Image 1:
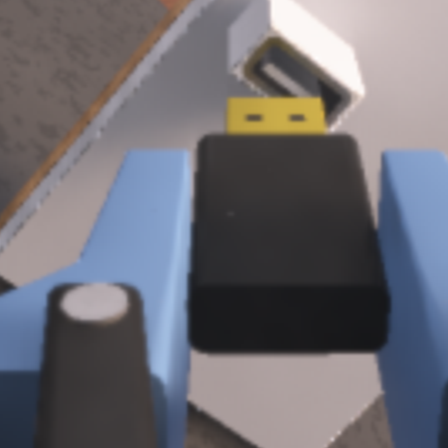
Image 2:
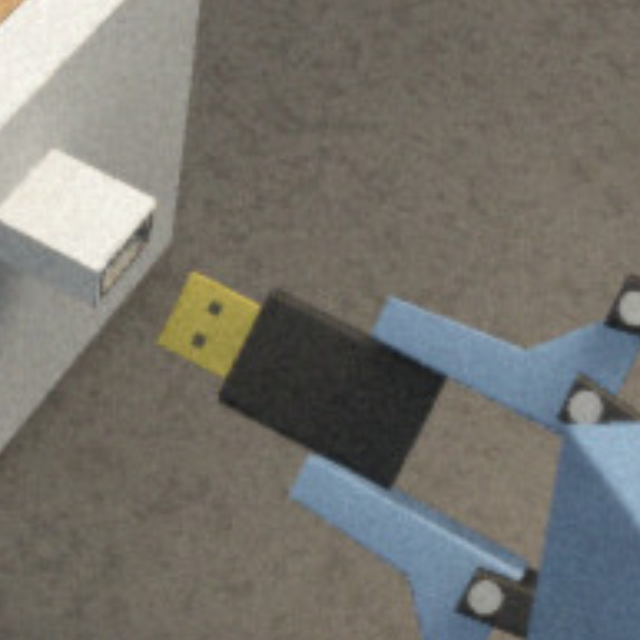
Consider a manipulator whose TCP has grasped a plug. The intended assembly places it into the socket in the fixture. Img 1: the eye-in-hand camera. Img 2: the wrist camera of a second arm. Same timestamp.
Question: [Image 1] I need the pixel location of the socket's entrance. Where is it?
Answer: (297, 84)
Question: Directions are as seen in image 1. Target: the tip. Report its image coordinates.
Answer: (273, 112)
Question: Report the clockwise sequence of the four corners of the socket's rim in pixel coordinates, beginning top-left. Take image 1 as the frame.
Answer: (273, 42), (344, 98), (319, 125), (249, 70)
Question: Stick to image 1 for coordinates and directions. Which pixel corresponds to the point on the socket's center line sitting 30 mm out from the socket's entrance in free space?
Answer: (310, 186)
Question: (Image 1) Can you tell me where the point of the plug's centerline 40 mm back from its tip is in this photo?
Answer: (288, 315)
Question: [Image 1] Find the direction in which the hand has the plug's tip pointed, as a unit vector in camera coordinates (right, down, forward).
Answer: [-0.01, -0.44, 0.90]
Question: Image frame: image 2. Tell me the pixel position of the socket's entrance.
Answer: (126, 255)
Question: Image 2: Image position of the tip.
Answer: (176, 307)
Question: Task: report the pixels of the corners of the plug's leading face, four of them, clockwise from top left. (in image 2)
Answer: (191, 270), (196, 272), (161, 343), (155, 343)
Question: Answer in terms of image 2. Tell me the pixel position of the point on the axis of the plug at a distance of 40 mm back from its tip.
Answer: (415, 431)
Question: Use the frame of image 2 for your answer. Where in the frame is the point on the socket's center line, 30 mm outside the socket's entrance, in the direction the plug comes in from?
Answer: (299, 345)
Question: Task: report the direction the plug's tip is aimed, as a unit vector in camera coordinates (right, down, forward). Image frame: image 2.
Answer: [-0.85, -0.45, 0.29]
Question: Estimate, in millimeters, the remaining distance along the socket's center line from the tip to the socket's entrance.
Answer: 10.8 mm
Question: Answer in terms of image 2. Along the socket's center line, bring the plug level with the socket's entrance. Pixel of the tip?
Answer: (115, 275)
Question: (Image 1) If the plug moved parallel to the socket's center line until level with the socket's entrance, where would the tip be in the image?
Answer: (271, 81)
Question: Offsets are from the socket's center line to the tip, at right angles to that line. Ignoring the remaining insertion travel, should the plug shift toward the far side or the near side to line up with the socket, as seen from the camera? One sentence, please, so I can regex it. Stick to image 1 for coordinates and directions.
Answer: It should shift toward the far side.
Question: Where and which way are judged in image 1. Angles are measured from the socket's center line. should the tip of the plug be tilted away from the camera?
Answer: yes
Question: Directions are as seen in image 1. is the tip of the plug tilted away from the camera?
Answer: no
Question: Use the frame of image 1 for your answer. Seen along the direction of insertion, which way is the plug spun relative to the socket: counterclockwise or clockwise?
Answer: It's spun counterclockwise.
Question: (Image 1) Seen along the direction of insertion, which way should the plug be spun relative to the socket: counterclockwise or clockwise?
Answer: It should be spun clockwise.
